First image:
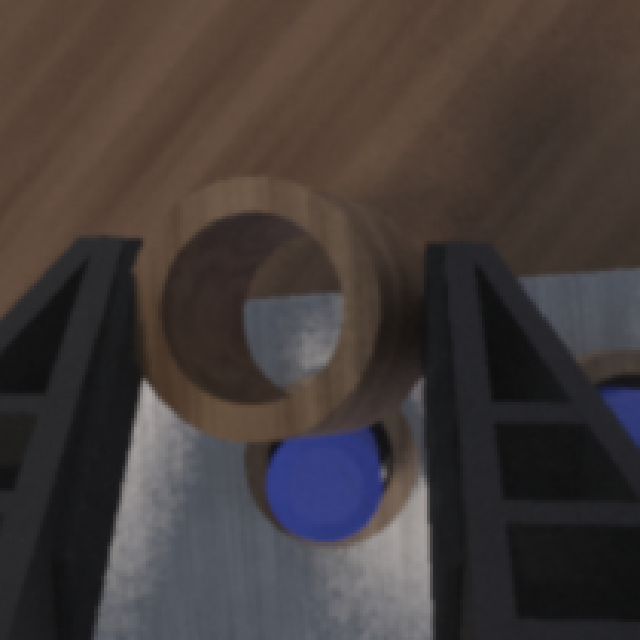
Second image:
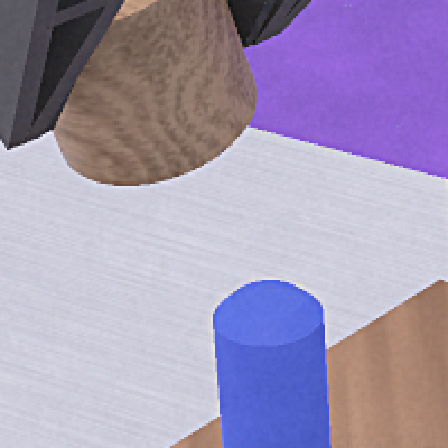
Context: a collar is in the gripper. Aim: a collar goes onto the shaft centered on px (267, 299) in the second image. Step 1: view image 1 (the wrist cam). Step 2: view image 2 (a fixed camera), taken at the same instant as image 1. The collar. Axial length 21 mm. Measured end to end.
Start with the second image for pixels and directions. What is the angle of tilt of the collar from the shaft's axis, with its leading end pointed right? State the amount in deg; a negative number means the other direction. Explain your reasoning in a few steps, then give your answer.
Leading end at (159, 118)
10 mm back along its center line: (131, 46)
If it were straight, that would be at (152, 35)
The difference has a component of 21.1 px left
At about 9.64 px/mm, that's 21.1 / 9.64 = 2.2 mm
Its back end leans asin(2.2 / 10) = 13° that way, so its leading end points right
Answer: 13

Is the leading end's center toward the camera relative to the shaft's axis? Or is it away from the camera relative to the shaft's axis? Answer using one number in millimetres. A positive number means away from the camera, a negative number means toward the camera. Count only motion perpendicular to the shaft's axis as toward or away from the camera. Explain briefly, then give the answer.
Leading end at (159, 118), shaft at (267, 299)
Gap along the axis ≈ 15.4 mm
Pushed straight on, it lands at (169, 240)
Its miss has a component of 67.0 px away from the camera
Scale that way ≈ 4.96 px/mm
Offset = 67.0 / 4.96 = 13.5 mm
Answer: 13.5

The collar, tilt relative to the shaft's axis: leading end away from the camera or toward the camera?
away
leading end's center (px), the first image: (324, 316)
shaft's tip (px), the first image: (324, 486)
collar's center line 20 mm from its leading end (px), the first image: (255, 309)
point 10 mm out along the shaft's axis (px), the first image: (322, 493)
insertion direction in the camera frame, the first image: [0.02, 0.06, 1.00]
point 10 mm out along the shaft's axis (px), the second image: (261, 219)
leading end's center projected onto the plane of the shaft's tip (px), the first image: (327, 319)
